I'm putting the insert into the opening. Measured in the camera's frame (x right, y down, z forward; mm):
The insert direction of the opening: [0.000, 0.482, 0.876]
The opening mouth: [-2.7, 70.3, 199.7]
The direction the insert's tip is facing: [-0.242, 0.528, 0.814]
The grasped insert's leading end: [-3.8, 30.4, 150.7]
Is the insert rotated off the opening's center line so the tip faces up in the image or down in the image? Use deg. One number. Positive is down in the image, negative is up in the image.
+4
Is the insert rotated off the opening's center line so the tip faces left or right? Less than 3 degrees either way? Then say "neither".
Left
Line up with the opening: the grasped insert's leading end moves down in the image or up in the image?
Down
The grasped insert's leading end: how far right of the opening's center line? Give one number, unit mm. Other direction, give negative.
-1.1
